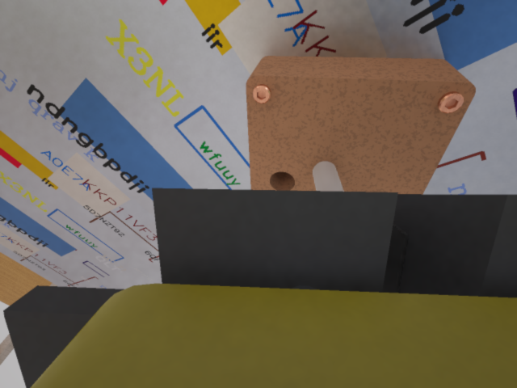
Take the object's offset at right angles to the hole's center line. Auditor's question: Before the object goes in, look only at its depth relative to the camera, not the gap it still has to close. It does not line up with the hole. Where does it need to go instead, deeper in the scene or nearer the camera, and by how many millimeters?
Deeper in the scene, 8.9 mm

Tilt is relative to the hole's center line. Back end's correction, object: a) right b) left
b

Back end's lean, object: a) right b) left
a

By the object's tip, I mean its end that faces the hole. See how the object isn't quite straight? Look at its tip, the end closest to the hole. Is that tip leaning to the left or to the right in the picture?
Left

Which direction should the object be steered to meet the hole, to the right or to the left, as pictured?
It should be steered to the left.
